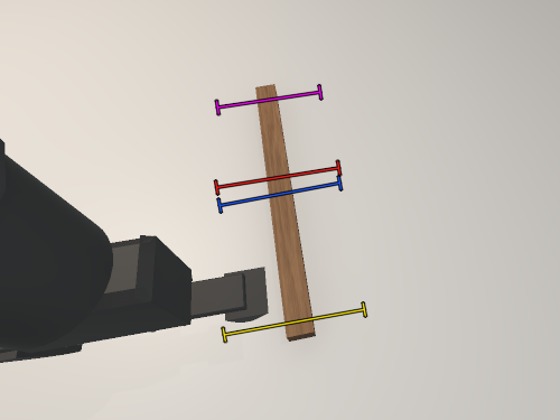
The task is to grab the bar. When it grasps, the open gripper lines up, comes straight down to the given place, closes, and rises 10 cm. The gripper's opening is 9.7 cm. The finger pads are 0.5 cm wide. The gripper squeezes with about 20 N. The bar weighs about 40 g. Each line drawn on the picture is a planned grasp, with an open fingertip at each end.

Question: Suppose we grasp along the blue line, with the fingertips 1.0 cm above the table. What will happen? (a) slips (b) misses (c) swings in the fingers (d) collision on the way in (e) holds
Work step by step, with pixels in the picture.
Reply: Open fingertips: (219, 205) and (339, 183)
Way in: clear.
The fingers overlap it by 0.6 cm from their tips.
Width at the pads: 1.7 cm
Once gripped, the pads press on it head-on.
Weight: about 40 g
Center of mass: (280, 192), 0.2 cm horizontally from the middle of where it's gripped
The pads can hold that.
Answer: e
